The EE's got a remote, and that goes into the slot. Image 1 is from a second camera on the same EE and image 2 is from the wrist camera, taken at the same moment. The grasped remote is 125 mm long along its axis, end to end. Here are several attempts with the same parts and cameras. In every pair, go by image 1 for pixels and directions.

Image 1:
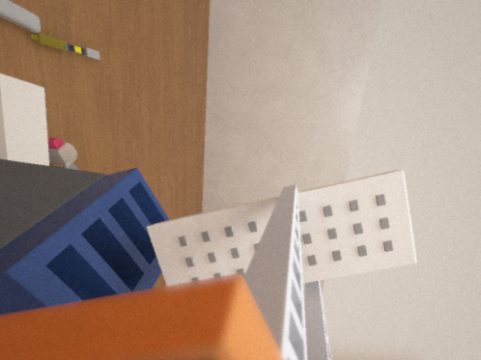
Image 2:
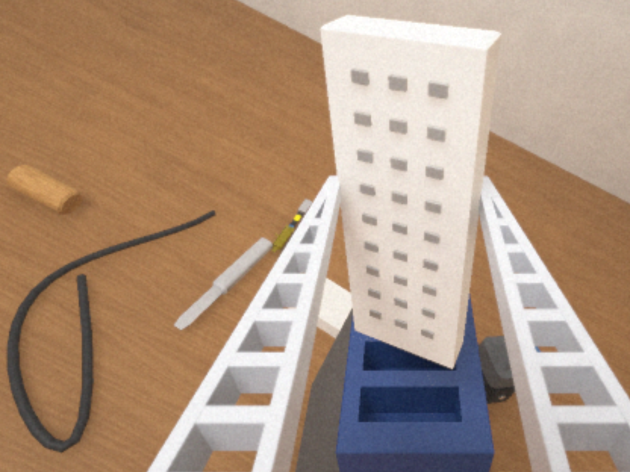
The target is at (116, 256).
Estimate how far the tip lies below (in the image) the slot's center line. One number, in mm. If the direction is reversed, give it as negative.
9.5
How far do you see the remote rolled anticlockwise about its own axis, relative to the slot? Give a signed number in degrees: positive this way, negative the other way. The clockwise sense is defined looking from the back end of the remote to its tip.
-24
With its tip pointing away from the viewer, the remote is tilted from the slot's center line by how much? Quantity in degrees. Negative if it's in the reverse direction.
-1
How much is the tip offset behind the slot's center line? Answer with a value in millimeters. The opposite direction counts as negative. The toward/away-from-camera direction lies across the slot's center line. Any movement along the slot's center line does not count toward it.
-15.2
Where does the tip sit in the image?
(166, 263)

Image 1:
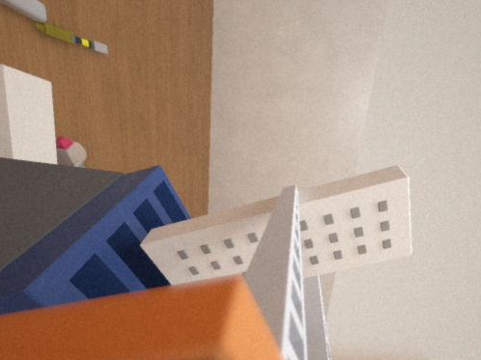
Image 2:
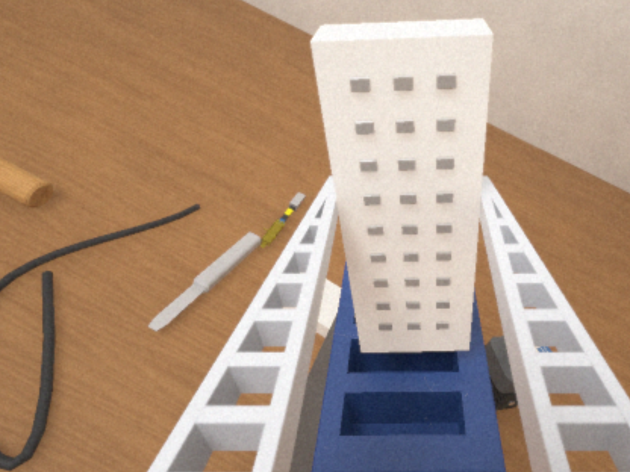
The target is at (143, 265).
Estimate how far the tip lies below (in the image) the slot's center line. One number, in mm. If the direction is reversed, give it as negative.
4.2
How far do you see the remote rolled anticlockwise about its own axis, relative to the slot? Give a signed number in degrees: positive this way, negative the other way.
0
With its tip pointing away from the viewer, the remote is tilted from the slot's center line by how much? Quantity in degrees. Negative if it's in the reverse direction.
0
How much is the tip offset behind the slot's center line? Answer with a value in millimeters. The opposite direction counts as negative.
2.9
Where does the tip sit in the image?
(168, 268)
